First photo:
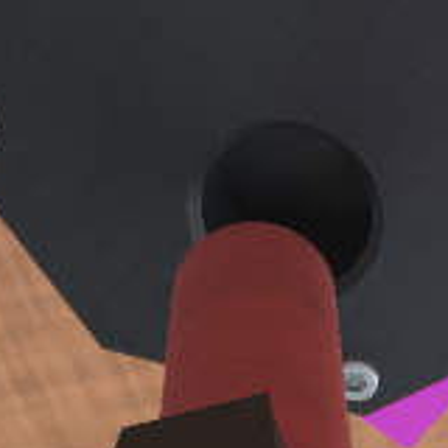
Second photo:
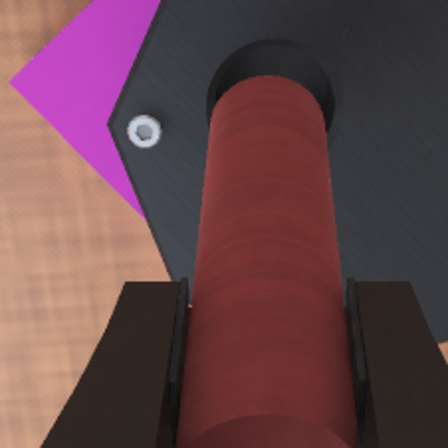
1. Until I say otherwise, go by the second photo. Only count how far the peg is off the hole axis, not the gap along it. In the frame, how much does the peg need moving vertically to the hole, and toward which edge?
1.0 mm, toward the bottom edge

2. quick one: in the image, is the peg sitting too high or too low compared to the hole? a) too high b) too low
a

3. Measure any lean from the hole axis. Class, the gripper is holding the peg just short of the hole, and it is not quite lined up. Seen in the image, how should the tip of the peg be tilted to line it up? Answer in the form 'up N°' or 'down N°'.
down 11°

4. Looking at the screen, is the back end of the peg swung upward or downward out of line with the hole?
downward

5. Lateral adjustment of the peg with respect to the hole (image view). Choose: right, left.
Right

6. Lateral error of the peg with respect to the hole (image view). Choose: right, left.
Left
